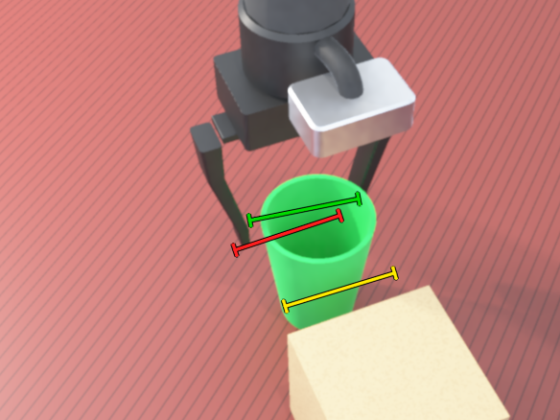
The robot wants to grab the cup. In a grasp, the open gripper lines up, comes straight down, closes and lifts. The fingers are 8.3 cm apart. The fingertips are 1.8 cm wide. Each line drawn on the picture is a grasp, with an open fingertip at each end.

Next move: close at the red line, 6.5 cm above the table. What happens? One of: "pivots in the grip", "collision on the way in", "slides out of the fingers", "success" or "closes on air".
collision on the way in
